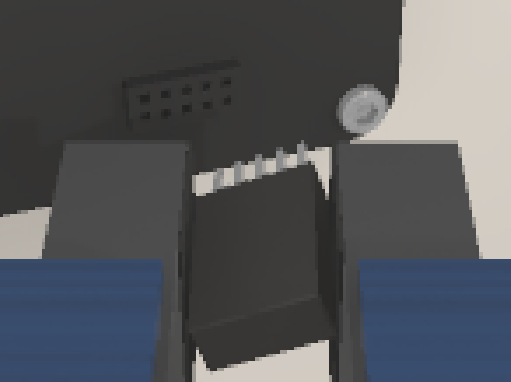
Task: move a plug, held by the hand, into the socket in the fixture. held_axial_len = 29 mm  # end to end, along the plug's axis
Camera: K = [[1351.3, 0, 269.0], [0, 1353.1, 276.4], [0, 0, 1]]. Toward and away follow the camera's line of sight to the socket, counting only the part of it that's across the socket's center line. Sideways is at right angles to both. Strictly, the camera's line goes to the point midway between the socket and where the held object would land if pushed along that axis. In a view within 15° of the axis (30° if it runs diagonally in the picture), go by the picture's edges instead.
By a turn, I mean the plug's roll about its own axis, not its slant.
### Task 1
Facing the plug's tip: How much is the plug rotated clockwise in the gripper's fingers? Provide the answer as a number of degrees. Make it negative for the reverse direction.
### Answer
20.4
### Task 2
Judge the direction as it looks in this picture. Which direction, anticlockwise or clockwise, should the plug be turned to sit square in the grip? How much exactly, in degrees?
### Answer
20.4° clockwise
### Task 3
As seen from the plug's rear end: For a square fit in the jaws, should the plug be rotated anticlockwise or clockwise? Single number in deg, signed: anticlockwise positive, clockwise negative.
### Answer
-20.4
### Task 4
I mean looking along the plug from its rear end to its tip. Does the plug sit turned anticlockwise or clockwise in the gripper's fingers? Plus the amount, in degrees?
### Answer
20.4° anticlockwise
